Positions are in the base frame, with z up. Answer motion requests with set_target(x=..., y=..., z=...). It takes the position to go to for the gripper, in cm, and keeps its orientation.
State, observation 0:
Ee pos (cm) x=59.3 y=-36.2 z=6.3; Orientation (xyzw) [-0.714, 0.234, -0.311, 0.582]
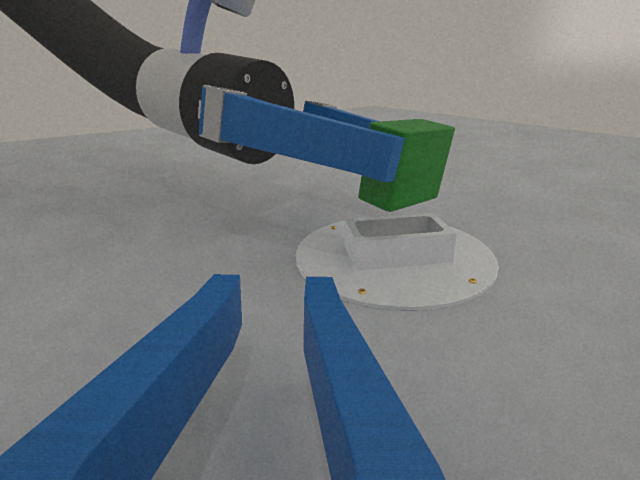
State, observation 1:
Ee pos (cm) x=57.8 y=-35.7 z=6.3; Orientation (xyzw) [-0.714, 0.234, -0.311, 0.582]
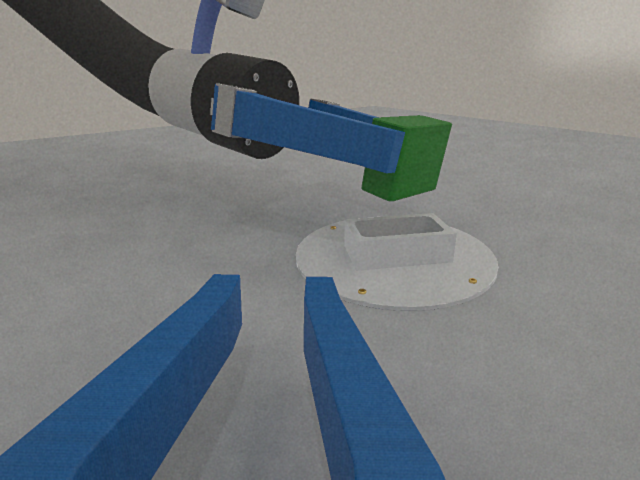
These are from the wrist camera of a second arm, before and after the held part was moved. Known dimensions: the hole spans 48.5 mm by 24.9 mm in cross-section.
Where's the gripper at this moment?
x=57.8 y=-35.7 z=6.3
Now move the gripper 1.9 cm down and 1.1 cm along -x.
set_target(x=56.7, y=-35.7, z=4.4)
